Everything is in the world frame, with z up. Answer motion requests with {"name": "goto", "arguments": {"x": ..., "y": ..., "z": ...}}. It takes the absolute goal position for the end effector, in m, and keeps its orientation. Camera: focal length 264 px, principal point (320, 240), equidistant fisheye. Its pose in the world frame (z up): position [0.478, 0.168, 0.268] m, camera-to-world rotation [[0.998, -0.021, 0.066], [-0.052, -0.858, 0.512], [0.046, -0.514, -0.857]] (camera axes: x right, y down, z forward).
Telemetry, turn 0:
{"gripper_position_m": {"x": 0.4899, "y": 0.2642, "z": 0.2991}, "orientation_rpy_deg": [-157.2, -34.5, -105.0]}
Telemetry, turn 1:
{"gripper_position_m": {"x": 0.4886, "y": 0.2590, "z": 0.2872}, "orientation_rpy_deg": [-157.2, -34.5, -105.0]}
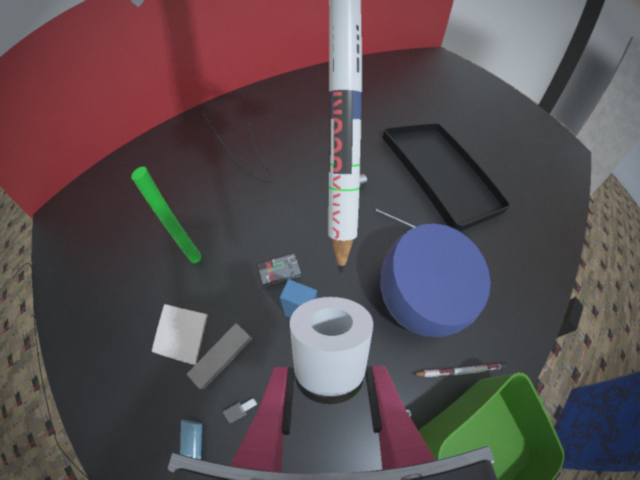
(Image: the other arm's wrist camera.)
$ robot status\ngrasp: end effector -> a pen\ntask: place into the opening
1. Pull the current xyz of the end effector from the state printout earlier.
{"x": 0.4886, "y": 0.2590, "z": 0.2872}

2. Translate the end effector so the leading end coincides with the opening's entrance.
{"name": "goto", "arguments": {"x": 0.4866, "y": 0.2490, "z": 0.2713}}
